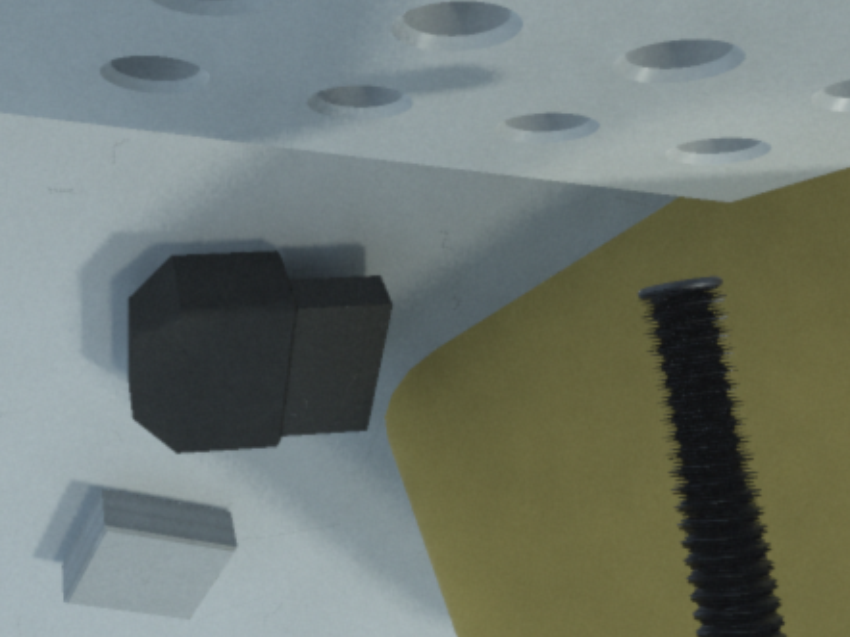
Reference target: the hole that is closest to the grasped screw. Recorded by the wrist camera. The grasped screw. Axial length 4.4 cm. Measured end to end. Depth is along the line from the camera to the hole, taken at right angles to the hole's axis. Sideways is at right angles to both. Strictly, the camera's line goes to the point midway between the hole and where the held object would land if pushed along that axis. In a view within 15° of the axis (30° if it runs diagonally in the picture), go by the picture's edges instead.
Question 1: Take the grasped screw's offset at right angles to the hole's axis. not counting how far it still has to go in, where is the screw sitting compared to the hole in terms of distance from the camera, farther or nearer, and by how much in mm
nearer, 1.3 mm
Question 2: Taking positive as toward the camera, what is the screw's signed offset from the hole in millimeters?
+1.3 mm
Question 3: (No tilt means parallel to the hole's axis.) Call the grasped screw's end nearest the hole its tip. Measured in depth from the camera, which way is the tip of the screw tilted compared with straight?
Toward the camera
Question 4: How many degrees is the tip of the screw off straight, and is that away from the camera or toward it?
4°, toward the camera
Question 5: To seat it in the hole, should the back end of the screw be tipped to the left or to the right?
left
